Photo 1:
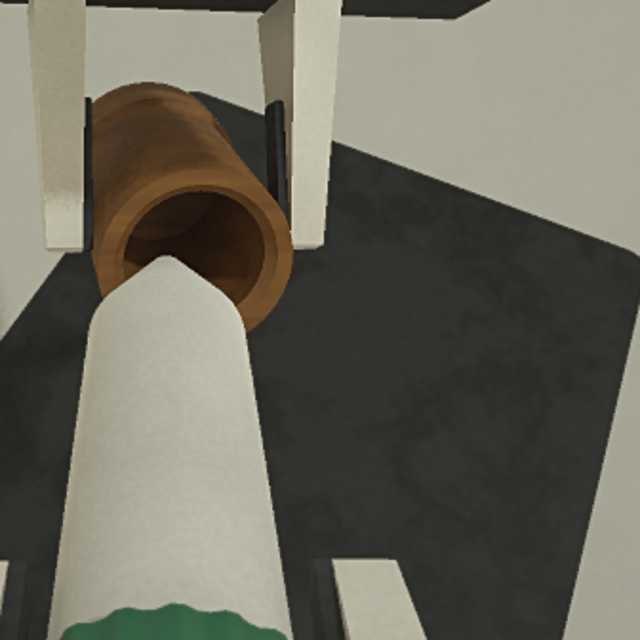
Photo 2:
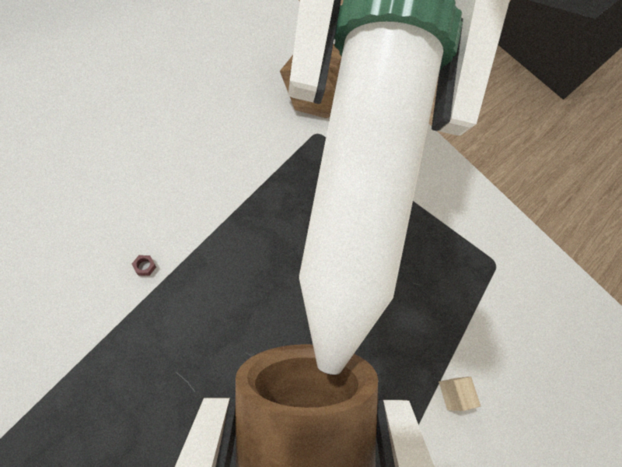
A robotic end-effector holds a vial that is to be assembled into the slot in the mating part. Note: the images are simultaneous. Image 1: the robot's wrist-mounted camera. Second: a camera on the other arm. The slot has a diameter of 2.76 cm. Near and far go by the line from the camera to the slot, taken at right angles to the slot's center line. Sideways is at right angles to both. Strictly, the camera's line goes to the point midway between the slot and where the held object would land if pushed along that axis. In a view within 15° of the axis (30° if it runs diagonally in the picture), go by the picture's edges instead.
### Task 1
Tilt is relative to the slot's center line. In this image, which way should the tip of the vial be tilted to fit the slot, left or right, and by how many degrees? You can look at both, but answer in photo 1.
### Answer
Left, 11 degrees
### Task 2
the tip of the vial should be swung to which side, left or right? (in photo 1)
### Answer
left
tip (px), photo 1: (166, 271)
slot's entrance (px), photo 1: (197, 263)
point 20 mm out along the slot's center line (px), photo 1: (223, 315)
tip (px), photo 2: (329, 368)
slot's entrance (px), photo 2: (306, 373)
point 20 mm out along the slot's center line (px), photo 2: (308, 300)
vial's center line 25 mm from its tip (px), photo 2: (347, 278)
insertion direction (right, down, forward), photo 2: [-0.01, 0.99, 0.11]
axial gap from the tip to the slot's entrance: 0.1 cm
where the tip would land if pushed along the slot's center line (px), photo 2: (329, 371)
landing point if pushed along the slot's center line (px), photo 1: (165, 269)
